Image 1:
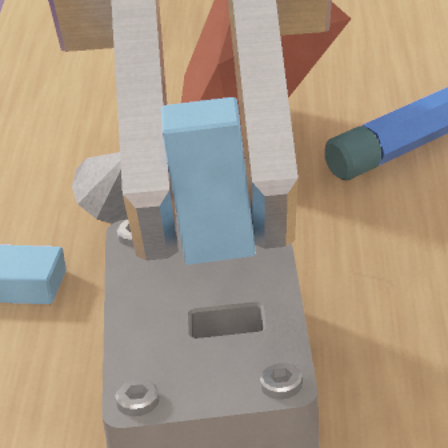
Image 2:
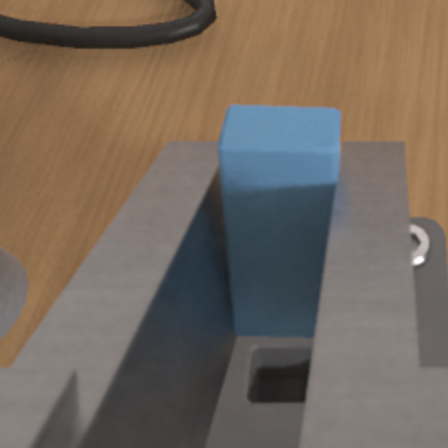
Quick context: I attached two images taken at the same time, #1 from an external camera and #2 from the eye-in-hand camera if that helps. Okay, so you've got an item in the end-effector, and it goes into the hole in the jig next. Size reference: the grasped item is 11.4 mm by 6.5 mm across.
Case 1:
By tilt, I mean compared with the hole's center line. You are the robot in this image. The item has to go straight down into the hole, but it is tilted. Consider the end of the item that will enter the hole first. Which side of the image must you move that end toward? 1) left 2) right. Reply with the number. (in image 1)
1
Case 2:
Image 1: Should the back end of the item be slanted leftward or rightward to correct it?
It should be slanted rightward.
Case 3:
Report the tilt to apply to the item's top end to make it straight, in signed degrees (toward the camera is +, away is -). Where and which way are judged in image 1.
-9°
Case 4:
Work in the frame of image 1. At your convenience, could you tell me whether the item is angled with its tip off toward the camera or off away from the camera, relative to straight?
Away
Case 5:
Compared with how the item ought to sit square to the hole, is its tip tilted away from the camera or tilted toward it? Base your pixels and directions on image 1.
Away from the camera
